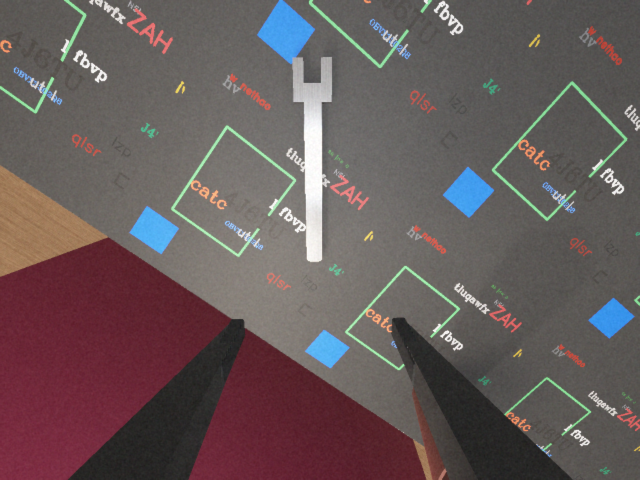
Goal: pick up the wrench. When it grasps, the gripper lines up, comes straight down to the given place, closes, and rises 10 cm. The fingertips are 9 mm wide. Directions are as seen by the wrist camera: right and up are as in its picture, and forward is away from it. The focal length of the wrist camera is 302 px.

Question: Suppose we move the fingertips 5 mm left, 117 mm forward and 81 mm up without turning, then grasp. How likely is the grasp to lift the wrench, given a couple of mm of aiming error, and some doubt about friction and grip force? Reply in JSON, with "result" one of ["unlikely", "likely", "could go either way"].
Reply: {"result": "likely"}

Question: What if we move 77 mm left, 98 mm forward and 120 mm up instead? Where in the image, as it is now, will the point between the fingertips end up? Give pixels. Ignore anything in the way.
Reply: (235, 165)

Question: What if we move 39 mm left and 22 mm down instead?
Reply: (253, 364)

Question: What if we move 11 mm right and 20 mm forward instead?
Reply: (334, 318)

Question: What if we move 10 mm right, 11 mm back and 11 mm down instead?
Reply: (335, 352)

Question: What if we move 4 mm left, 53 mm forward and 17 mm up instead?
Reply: (312, 285)

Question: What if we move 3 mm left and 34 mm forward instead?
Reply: (314, 312)

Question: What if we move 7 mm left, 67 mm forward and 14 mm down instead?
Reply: (310, 320)

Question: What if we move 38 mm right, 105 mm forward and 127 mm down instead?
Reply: (359, 429)
